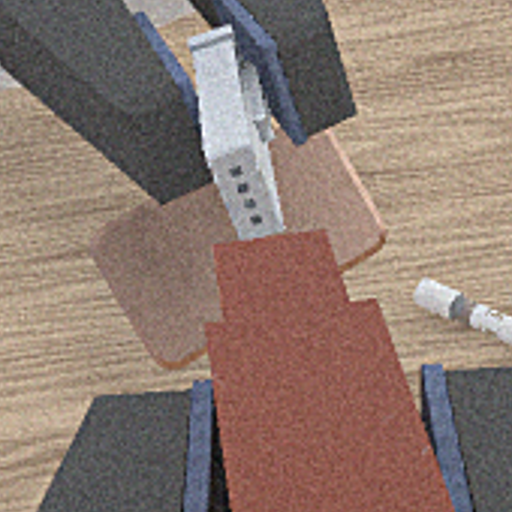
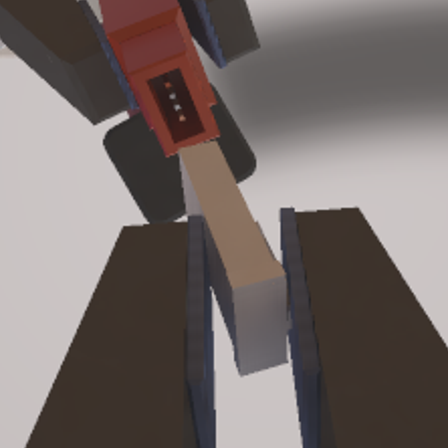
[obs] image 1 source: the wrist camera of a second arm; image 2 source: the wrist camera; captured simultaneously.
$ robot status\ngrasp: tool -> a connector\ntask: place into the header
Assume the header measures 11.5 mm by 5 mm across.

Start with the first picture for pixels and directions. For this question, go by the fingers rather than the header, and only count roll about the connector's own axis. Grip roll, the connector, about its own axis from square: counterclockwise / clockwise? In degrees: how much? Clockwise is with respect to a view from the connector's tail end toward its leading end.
Clockwise, 0.3°
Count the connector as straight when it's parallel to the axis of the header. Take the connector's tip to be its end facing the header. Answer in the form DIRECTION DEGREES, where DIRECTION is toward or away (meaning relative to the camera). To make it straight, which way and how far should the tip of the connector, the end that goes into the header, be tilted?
toward 2.6
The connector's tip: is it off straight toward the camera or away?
Away, by 2.6°.
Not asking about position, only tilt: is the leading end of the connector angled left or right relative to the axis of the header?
Left
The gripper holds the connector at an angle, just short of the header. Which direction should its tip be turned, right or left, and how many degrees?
Right, 2.5 degrees
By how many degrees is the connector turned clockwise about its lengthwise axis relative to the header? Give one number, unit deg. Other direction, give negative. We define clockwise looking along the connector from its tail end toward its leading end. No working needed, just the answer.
13.5
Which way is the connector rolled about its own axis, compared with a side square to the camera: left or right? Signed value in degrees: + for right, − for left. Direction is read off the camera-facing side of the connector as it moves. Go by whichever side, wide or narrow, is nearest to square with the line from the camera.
-11.1
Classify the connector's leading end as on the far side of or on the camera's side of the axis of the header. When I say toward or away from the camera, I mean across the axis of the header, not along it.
Far side
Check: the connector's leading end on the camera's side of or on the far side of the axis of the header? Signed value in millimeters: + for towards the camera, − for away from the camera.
-1
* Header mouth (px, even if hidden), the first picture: [275, 311]
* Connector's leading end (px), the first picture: [246, 196]
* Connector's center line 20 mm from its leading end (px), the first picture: [230, 95]
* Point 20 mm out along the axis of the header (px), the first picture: [246, 186]
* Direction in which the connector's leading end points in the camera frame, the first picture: [0.16, 0.62, -0.77]
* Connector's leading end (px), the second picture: [200, 180]
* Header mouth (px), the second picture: [176, 106]
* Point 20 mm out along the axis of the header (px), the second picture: [203, 186]
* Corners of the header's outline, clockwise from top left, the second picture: [145, 80], [179, 67], [205, 131], [174, 144]
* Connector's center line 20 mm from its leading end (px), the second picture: [250, 299]
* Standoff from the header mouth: 21 mm
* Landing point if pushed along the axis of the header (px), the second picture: [173, 99]
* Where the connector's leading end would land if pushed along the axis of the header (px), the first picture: [276, 325]
